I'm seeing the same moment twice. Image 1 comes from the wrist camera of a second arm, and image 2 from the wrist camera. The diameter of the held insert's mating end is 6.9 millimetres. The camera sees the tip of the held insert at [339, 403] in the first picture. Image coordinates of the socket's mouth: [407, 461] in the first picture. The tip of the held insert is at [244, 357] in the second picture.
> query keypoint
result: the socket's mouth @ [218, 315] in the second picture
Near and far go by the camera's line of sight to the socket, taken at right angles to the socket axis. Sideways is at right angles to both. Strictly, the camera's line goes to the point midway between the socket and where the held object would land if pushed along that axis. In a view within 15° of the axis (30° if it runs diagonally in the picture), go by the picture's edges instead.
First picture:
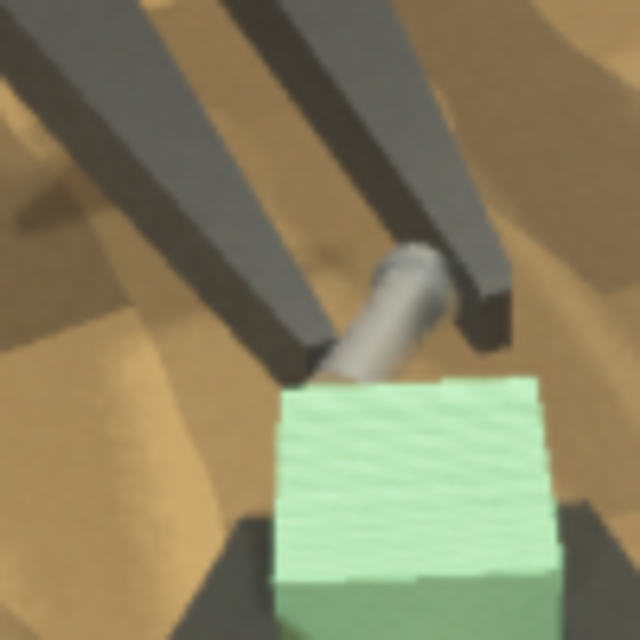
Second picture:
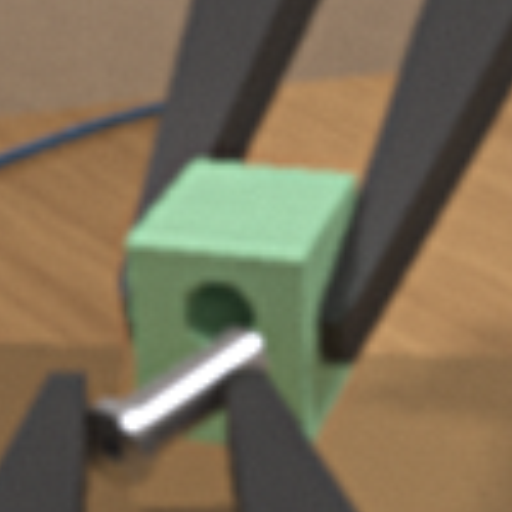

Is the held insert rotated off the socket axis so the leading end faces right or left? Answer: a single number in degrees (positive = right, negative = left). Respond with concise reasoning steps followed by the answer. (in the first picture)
Leading end at [339, 403]
20 mm back along its center line: [412, 296]
If it were straight, that would be at [339, 287]
The difference has a component of 73.4 px right
At about 10.11 px/mm, that's 73.4 / 10.11 = 7.3 mm
Its rear end leans asin(7.3 / 20) = 21° that way, so its leading end points left
Answer: -21
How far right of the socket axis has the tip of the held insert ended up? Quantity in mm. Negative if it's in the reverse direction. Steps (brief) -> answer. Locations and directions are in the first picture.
Leading end at [339, 403], socket at [407, 461]
Gap along the axis ≈ 9.2 mm
Pushed straight in, it lands at [338, 464]
Its miss has a component of 68.9 px left
Scale that way ≈ 11.46 px/mm
Offset = 68.9 / 11.46 = 6.0 mm
Answer: -6.0
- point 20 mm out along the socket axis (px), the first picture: [402, 335]
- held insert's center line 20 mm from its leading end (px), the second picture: [124, 439]
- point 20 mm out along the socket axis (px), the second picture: [161, 398]
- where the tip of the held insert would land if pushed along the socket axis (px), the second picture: [267, 320]
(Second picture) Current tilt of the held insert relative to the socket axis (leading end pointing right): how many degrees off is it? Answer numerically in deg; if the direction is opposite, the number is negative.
17
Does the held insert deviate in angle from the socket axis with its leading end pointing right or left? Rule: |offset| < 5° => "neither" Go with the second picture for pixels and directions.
right
